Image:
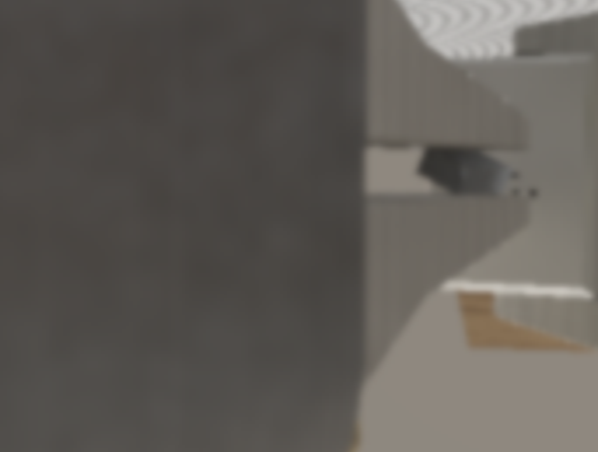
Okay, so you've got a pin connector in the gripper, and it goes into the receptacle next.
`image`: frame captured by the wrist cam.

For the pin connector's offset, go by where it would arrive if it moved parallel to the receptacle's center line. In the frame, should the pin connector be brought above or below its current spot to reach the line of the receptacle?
Below
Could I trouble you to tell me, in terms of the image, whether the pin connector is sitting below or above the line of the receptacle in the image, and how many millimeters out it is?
Above, 3 mm
